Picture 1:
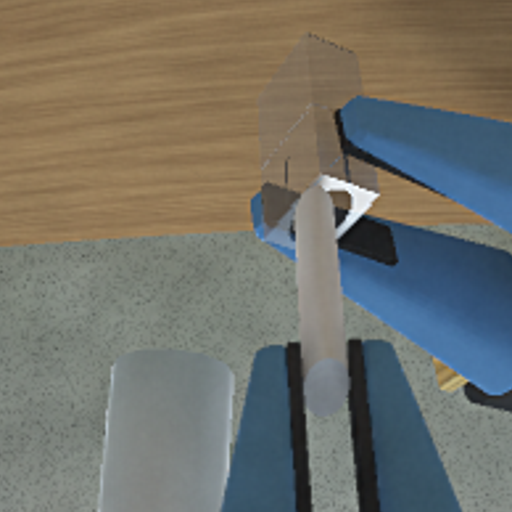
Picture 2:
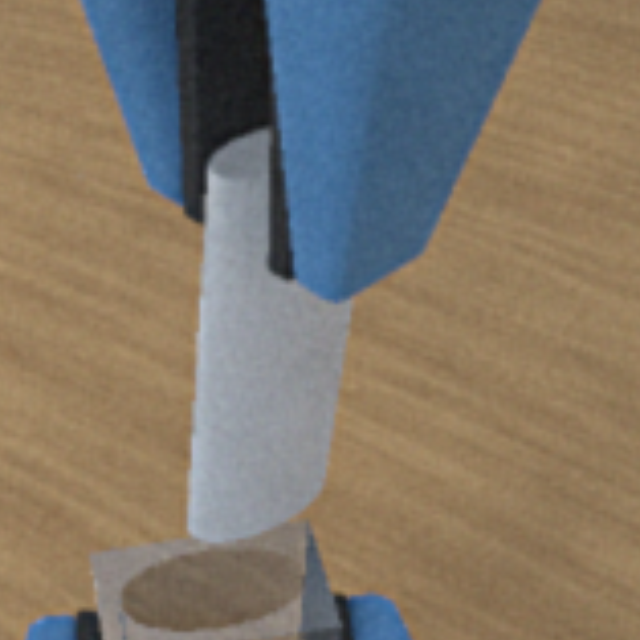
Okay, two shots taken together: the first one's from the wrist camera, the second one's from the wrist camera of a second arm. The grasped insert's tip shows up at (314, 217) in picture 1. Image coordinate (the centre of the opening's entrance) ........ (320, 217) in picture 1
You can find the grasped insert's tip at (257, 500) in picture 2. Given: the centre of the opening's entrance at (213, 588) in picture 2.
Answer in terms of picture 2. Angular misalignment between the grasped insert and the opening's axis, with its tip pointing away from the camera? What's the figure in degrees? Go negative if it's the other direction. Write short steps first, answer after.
If it were straight, the grasped insert would be seen about 41° from end-on
It's seen about 46° from end-on
Its tail end leans 46 - 41 = 5° away from the camera, so its tip points towards the camera
=> -5
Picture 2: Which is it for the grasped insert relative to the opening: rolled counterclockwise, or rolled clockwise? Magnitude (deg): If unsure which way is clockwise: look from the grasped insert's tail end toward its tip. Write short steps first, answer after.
Across its tip, its midline runs from (193, 534) to (318, 469)
Matched to the opening, that would run from (176, 508) to (336, 493)
So it's rolled about 28° counterclockwise
=> 28° counterclockwise
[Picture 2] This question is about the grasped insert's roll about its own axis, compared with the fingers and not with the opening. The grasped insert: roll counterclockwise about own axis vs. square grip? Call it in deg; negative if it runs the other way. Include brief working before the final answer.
Across its tip, its midline runs from (193, 534) to (318, 469)
Square in the fingers, that would run from (196, 537) to (315, 466)
So it's rolled about 3° clockwise
=> -3
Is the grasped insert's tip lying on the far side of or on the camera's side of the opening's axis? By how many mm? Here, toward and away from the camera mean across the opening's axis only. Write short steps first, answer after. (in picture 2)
Picture 2: tip at (257, 500), opening at (213, 588)
Picture 1: tip at (314, 217), opening at (320, 217)
Let g be the gap along the axis, d the offset away from picture 2's camera, and s the offset to the right in picture 2
s ≈ 3.8 mm
In picture 2 it looks 7.5 mm out along the axis: 0.6 g + 0.8 d - 0.02 s = 7.5
In picture 1 it looks -0.1 mm out along the axis: 0.77 g - 0.46 d - 0.44 s = -0.1
Solving: g = 5.3 mm, d = 5.5 mm
=> 5.5 mm to the far side
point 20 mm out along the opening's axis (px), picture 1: (329, 312)
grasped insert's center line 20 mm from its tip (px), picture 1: (320, 310)
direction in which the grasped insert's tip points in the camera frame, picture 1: [-0.04, -0.82, 0.57]
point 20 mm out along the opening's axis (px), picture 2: (209, 427)
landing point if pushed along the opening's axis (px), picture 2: (256, 539)
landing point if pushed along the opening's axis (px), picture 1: (312, 193)
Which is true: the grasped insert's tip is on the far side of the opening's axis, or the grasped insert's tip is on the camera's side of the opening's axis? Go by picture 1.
camera's side
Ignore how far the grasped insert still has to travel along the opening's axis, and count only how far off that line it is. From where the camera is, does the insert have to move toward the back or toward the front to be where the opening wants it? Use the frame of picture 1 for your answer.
back
